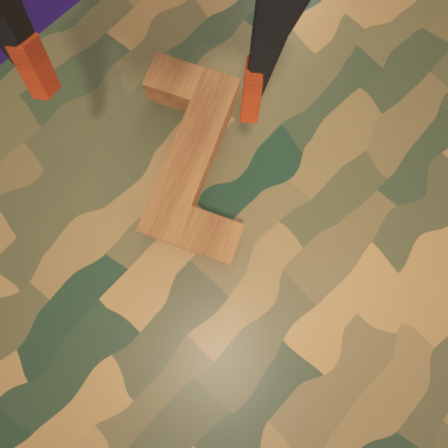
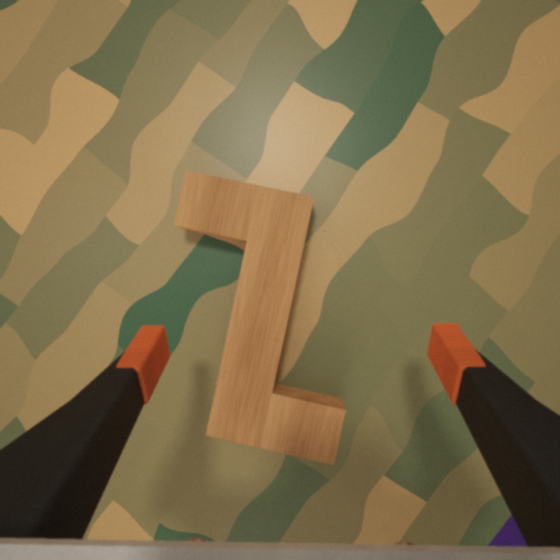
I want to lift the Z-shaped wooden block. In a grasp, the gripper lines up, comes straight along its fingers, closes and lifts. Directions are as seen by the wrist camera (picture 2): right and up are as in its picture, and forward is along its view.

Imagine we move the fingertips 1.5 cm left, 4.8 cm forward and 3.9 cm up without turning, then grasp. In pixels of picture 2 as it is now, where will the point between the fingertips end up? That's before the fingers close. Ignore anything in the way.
(264, 251)

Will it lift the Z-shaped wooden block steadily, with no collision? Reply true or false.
true
